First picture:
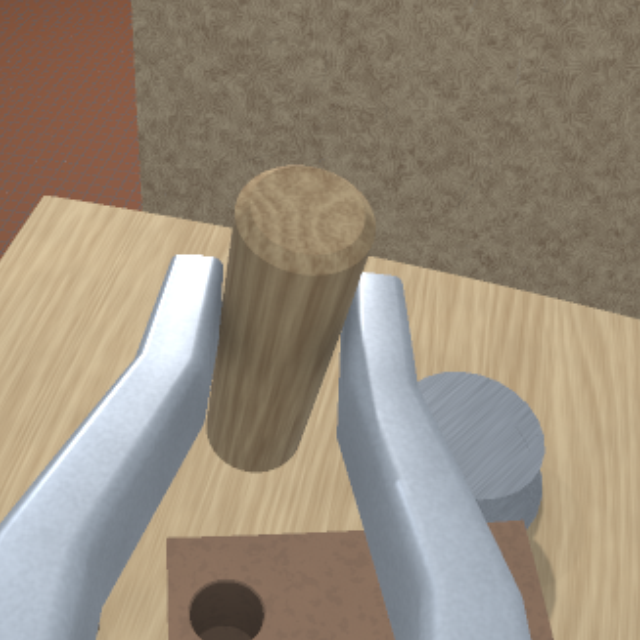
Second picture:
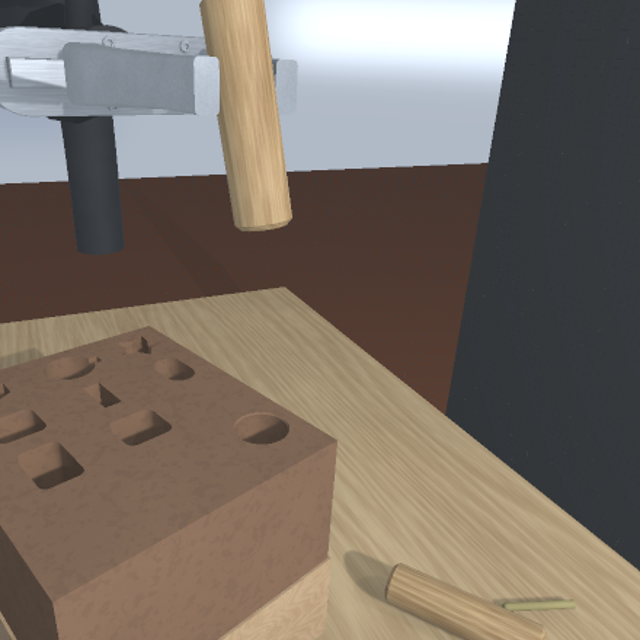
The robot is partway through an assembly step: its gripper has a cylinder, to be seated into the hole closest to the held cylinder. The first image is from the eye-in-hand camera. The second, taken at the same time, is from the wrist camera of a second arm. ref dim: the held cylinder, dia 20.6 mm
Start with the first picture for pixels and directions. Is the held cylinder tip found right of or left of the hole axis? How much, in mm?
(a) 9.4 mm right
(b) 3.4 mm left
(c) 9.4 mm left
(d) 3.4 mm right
d
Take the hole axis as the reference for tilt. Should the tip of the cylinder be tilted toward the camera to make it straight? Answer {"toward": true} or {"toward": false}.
{"toward": true}
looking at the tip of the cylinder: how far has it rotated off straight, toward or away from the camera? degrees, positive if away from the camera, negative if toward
+11°
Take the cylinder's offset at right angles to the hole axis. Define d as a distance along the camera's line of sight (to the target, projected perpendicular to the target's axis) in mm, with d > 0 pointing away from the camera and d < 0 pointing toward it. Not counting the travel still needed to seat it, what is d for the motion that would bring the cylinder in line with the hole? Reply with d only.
-3.7
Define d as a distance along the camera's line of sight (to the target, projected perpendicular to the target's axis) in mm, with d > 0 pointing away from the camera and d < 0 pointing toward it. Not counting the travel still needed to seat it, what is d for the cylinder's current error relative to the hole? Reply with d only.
3.7
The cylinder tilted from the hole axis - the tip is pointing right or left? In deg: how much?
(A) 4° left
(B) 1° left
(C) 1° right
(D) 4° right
A
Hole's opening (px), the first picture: (226, 613)
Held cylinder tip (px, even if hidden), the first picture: (253, 432)
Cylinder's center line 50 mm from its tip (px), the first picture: (285, 303)
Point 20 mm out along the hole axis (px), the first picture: (228, 584)
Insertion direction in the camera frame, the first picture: [-0.02, 0.63, 0.78]
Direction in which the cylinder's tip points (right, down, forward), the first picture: [-0.07, 0.47, 0.88]
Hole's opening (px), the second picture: (261, 427)
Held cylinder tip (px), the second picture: (264, 226)
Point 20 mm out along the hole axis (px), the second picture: (262, 386)
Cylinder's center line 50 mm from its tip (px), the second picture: (242, 75)
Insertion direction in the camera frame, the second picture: [-0.04, 0.91, 0.40]
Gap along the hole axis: 87.9 mm
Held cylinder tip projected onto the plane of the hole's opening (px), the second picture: (259, 434)
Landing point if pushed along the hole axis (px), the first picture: (238, 603)
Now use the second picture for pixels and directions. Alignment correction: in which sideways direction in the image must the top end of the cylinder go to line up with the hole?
Right
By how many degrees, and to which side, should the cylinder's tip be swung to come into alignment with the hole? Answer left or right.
9 degrees, left
